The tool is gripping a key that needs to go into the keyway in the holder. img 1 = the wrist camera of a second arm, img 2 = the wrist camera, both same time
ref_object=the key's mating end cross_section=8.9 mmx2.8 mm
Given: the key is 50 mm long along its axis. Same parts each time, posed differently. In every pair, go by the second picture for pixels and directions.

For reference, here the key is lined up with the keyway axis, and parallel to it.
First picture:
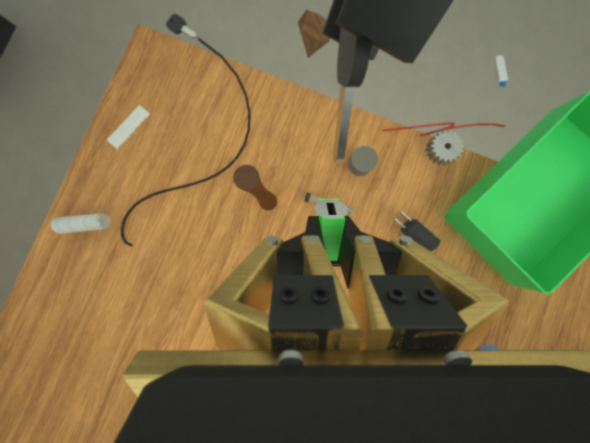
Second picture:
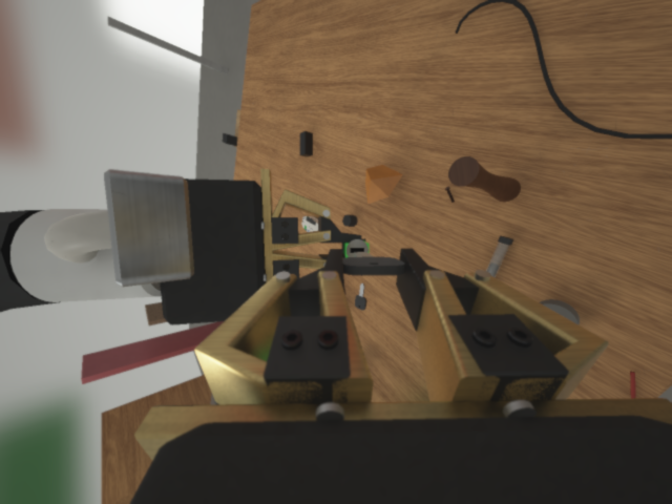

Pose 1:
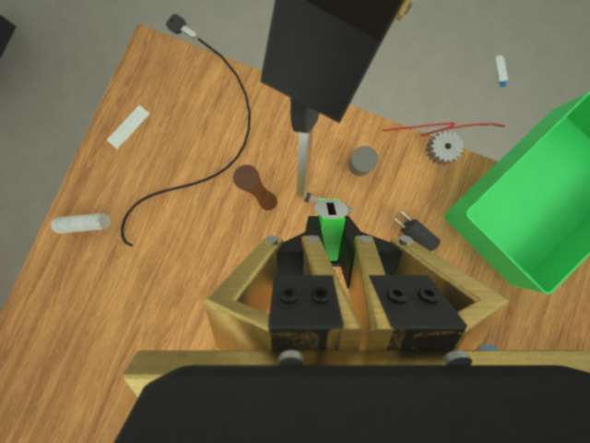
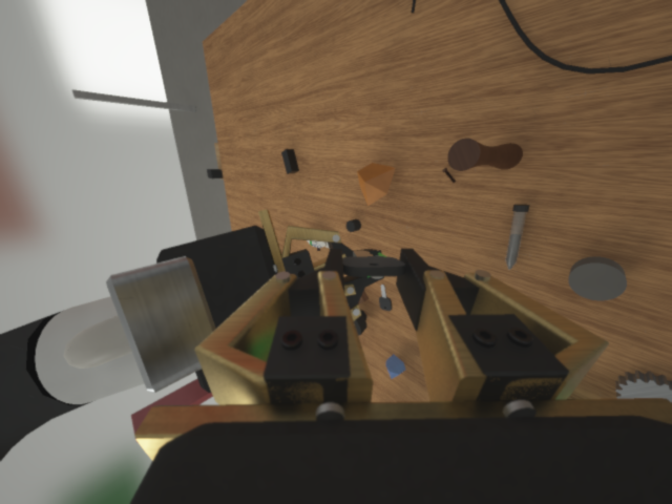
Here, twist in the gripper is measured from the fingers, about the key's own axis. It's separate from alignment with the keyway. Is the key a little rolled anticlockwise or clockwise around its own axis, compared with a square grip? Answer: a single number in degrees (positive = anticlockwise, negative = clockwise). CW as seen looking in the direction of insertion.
0

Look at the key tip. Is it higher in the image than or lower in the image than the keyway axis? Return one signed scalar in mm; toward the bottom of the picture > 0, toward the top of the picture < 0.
-11

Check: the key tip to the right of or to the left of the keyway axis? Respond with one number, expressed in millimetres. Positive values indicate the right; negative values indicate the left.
-12

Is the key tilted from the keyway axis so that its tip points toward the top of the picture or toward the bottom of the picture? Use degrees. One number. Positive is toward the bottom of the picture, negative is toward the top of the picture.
-2

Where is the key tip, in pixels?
[360, 252]

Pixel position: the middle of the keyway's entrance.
[377, 267]

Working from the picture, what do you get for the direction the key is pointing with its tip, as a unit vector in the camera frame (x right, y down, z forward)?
[-0.02, -0.14, 0.99]

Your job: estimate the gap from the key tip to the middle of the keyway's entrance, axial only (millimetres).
12 mm

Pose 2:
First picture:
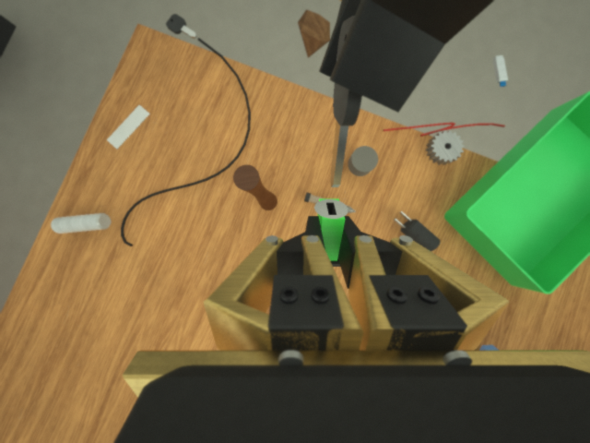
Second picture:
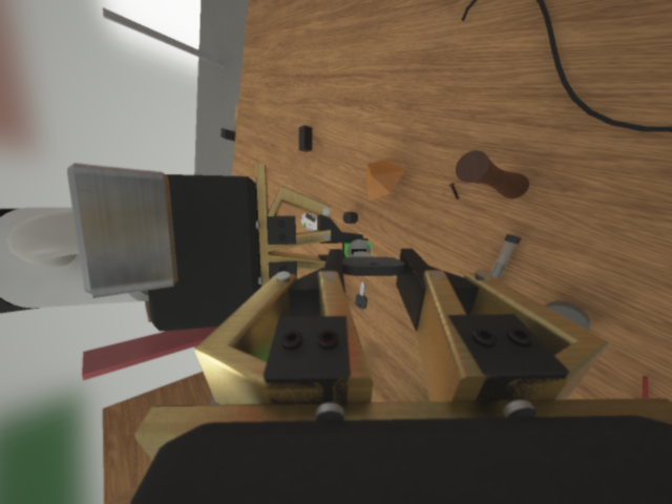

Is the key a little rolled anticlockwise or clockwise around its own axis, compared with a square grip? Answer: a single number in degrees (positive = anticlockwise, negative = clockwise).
0

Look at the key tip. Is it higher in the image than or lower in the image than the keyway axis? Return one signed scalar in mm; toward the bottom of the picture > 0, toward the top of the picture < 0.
0

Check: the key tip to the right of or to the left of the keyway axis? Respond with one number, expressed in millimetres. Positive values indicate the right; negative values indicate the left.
0

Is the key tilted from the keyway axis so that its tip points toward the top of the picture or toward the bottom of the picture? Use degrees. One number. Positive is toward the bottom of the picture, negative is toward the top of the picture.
0

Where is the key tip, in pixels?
[361, 253]

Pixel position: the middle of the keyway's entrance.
[358, 251]

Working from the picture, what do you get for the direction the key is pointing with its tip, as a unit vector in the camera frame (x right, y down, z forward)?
[-0.01, -0.12, 0.99]

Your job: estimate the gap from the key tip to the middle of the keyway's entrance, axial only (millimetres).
11 mm
